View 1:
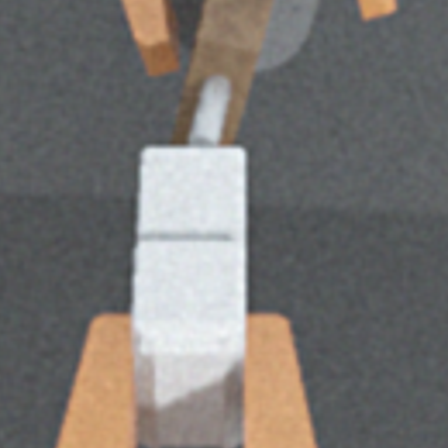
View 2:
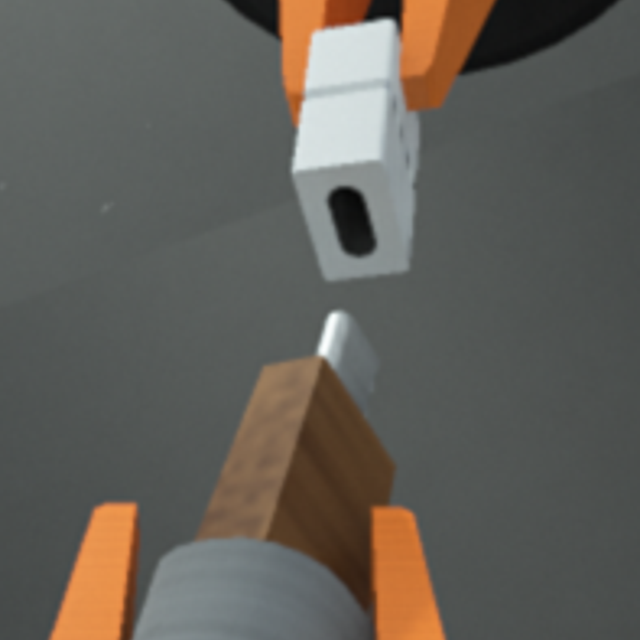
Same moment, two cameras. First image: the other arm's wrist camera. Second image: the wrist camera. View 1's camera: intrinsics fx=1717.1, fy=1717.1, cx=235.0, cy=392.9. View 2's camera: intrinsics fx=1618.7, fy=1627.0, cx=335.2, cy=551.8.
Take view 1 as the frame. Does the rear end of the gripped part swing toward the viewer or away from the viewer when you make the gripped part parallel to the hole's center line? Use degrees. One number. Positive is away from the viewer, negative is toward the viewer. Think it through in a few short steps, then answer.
Tip at (197, 167)
20 mm back along its center line: (225, 50)
If it were straight, that would be at (200, 49)
The difference has a component of 0.9 px toward the viewer
At about 8.07 px/mm, that's 0.9 / 8.07 = 0.1 mm
Its rear end leans asin(0.1 / 20) = 0° that way
So: 0
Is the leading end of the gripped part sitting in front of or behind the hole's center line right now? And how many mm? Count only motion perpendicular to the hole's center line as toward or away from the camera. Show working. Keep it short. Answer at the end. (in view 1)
View 1: tip at (197, 167), hole at (194, 211)
View 2: tip at (353, 340), hole at (352, 222)
Let g be the gap along the axis, d the offset away from view 1's camera, and s the offset to the right in view 1
s ≈ 0.1 mm
In view 1 it looks 4.3 mm out along the axis: 0.63 g - 0.78 d = 4.3
In view 2 it looks 10.9 mm out along the axis: 0.65 g + 0.71 d + 0.25 s = 10.9
Solving: g = 12.1 mm, d = 4.3 mm
So: 4.3 mm behind
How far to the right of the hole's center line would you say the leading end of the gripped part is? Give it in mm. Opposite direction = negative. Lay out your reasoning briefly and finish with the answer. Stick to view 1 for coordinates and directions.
Tip at (197, 167), hole at (194, 211)
Gap along the axis ≈ 12.0 mm
Pushed straight in, it lands at (194, 247)
Its miss has a component of 1.1 px to the right
Scale that way ≈ 10.99 px/mm
Offset = 1.1 / 10.99 = 0.1 mm
So: 0.1
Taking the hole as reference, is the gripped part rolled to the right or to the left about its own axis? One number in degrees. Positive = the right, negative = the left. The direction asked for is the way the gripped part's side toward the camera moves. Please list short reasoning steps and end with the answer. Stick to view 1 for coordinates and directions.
Across its tip, its midline runs from (183, 163) to (210, 170)
Matched to the hole, that would run from (183, 165) to (210, 168)
So it's rolled about 13° to the right
So: 13
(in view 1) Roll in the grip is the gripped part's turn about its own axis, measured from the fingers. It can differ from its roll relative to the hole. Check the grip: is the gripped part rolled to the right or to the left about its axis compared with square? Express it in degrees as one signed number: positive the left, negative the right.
-28
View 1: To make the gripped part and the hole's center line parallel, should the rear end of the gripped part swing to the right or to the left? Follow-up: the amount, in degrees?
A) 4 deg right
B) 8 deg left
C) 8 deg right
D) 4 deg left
B
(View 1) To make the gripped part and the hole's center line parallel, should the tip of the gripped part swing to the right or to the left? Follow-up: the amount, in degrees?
8 deg right
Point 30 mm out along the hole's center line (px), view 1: (199, 25)
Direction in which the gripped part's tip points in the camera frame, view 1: [-0.14, 0.70, -0.70]
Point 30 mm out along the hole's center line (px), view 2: (327, 453)
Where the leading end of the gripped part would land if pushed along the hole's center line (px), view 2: (362, 255)
